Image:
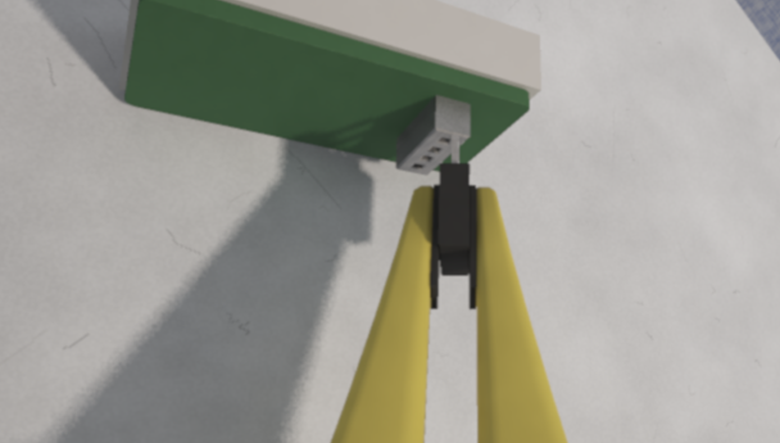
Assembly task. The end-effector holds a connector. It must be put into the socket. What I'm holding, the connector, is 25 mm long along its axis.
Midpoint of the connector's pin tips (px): (455, 152)
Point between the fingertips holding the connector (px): (455, 196)

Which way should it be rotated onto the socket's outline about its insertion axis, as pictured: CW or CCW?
CW
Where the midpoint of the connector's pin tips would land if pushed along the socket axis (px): (455, 139)

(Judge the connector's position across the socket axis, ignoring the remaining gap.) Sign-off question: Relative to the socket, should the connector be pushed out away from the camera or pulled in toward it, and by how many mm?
Out away from the camera, 8.0 mm

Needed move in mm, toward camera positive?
-8.0 mm
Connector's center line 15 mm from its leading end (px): (454, 216)
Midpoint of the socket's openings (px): (431, 154)

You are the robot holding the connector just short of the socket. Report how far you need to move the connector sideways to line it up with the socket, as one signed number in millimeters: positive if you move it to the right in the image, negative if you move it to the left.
-5.4 mm

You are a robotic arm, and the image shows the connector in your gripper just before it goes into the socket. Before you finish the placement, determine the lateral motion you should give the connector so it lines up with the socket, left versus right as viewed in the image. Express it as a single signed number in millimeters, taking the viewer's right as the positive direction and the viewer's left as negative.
-5.4 mm
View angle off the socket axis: 64 degrees
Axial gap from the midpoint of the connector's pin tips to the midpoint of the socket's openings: 3.2 mm
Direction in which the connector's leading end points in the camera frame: [-0.02, -0.95, 0.31]
